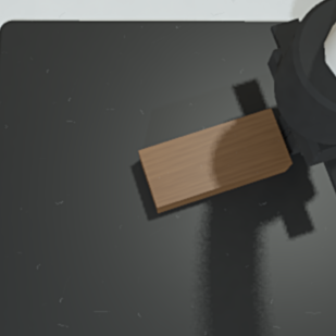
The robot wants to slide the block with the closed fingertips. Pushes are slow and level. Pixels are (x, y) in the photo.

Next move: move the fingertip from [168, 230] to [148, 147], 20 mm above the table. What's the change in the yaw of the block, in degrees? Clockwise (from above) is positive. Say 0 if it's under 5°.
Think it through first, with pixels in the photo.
In the photo, it goes mostly up.
The center of mass is at [213, 161].
The push's line passes left of the center of mass.
Pushing up, left of the center of mass, turns it clockwise.
Answer: 48
